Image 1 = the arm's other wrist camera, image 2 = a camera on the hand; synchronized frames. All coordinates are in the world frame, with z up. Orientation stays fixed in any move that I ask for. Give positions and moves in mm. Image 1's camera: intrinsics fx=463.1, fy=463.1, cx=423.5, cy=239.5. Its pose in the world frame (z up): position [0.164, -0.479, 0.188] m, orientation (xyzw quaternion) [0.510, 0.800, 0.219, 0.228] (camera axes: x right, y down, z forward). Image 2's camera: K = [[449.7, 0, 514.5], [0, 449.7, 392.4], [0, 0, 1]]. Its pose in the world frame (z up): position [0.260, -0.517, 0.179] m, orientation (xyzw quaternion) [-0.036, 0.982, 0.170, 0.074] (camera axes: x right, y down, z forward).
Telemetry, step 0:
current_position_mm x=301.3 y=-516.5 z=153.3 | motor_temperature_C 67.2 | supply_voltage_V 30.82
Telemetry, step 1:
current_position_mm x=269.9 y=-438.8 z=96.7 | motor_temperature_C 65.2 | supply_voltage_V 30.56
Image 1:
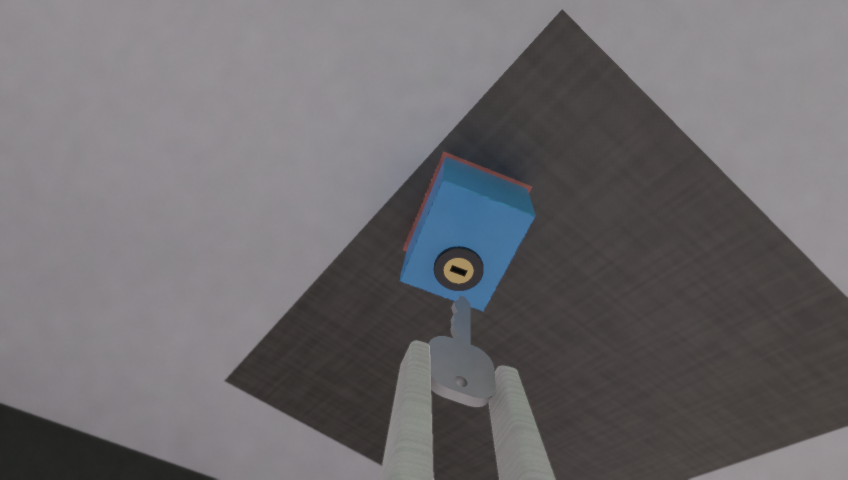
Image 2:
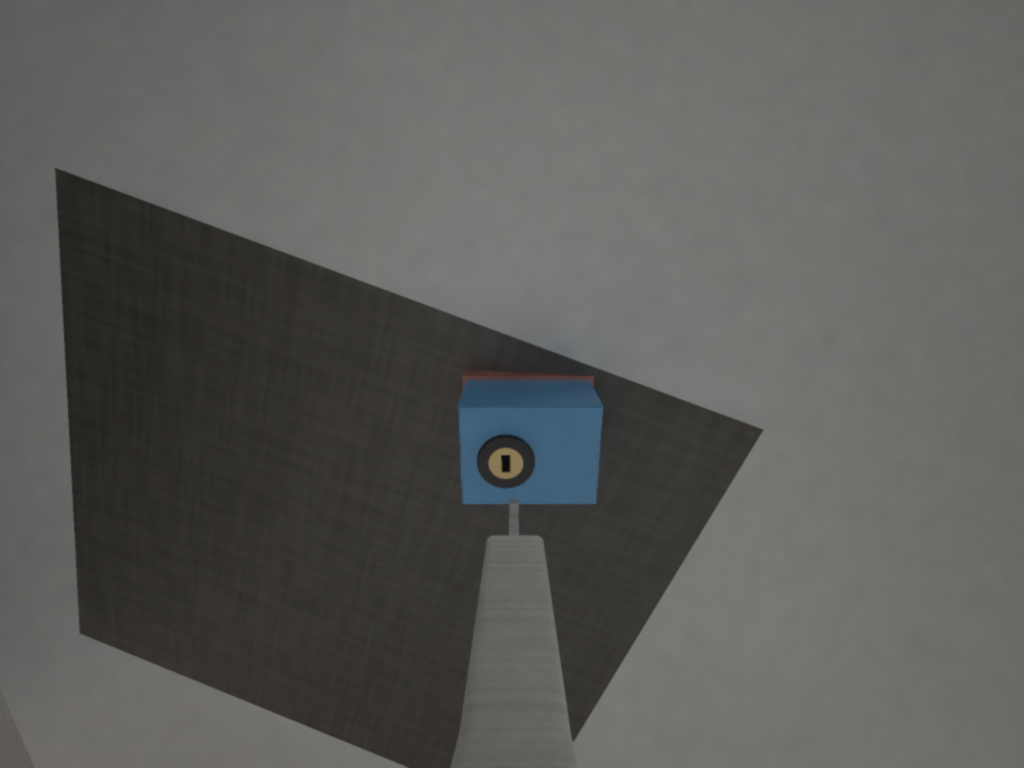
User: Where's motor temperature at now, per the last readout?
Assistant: 65.2 C
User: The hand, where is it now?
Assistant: x=269.9 y=-438.8 z=96.7
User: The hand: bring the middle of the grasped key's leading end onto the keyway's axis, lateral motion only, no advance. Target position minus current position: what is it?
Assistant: x=2.9 y=-0.2 z=0.5
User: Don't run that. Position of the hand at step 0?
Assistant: x=301.3 y=-516.5 z=153.3
